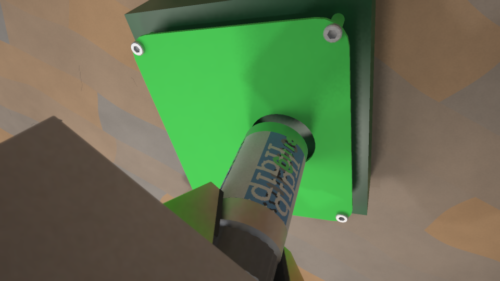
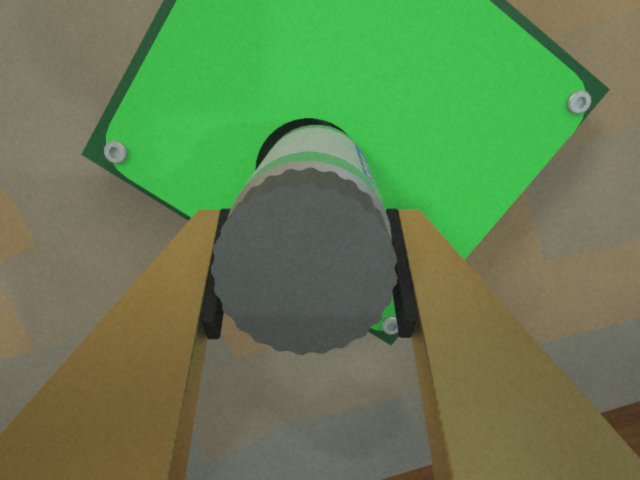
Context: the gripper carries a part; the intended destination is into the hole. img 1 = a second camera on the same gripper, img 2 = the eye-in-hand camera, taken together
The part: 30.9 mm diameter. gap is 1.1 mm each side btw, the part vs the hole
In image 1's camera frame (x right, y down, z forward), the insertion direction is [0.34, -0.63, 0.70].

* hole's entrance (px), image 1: [281, 141]
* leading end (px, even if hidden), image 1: [276, 144]
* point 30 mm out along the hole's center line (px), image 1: [263, 185]
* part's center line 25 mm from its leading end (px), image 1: [262, 183]
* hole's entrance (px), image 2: [309, 173]
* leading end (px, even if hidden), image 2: [316, 177]
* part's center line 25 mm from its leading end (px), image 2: [313, 199]
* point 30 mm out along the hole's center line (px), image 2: [309, 198]
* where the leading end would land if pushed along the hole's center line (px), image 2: [316, 173]
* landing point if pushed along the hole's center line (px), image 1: [279, 138]

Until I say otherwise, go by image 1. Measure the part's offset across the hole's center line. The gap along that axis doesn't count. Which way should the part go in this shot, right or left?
It should go right.

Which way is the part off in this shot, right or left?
It's off to the left.

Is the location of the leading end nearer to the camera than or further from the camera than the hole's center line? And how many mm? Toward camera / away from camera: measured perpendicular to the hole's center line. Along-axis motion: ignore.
1.2 mm nearer

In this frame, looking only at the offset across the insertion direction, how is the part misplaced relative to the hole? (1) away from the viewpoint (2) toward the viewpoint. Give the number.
2

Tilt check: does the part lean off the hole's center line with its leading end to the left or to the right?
left

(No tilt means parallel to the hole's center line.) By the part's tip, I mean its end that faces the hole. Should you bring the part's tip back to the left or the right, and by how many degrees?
The right, 2°

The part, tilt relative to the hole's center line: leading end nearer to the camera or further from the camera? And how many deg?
1° nearer

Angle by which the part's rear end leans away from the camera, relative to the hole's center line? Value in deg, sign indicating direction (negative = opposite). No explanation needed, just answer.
1

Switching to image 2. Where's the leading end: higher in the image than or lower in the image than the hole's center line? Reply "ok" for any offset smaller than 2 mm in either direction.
ok
